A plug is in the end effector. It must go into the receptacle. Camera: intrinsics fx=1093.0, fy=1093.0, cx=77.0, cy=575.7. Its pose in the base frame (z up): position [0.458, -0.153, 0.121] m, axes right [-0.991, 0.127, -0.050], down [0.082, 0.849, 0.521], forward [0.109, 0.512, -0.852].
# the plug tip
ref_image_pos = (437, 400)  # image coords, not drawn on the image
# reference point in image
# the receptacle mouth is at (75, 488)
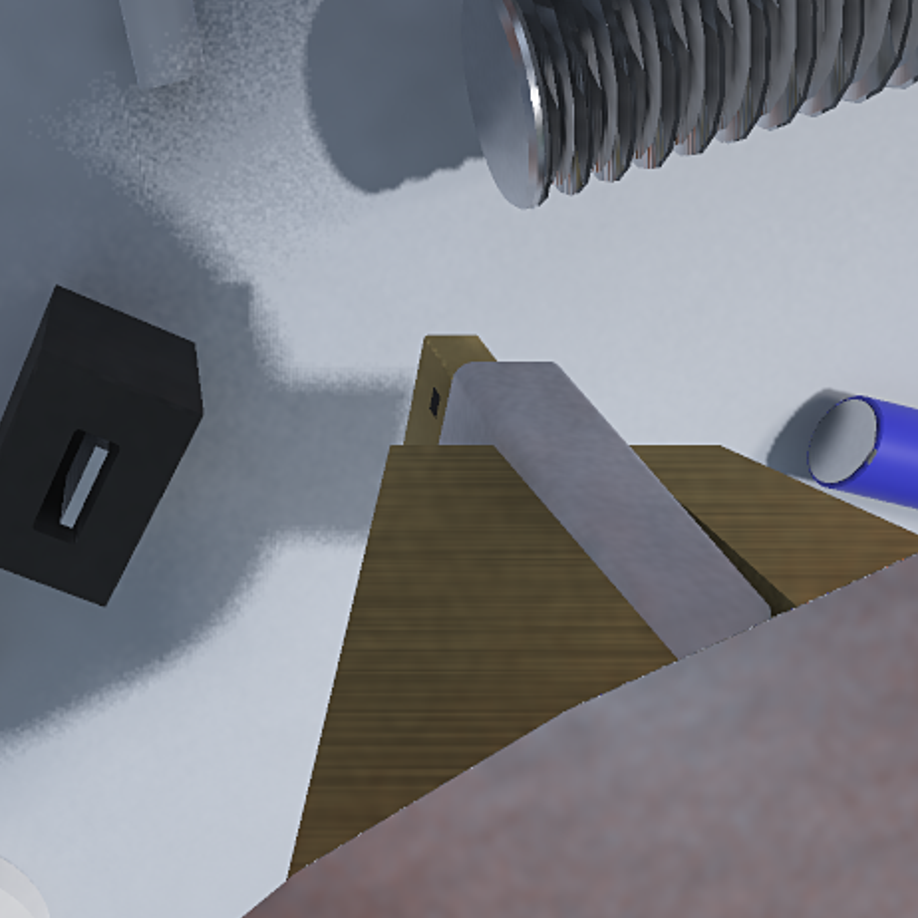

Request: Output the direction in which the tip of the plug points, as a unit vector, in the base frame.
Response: [0.05, -0.07, -1.00]
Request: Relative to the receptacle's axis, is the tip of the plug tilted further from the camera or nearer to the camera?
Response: nearer
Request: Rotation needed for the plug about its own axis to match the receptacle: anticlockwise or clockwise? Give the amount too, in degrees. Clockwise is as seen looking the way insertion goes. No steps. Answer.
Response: clockwise, 22 degrees
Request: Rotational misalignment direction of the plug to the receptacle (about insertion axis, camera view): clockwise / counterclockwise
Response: counterclockwise
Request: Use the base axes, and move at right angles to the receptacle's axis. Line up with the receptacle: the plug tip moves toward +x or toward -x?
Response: +x
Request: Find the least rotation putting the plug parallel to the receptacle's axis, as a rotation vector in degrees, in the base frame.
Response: [4, 3, 0]
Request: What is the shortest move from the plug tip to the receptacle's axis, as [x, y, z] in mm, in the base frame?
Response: [32.9, 10.8, 0.0]
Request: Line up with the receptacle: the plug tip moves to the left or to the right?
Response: left
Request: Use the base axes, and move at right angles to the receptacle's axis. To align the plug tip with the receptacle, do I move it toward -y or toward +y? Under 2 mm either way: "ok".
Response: +y
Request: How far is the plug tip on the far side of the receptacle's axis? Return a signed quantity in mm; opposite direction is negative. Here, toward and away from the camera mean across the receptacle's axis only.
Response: -7
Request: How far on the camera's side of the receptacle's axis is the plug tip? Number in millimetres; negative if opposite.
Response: 7
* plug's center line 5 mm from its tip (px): (454, 428)
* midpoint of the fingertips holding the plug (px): (529, 522)
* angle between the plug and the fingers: 1 degree
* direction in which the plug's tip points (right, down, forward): [-0.01, -0.58, 0.82]
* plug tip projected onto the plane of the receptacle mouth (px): (409, 353)
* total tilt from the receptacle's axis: 5 degrees
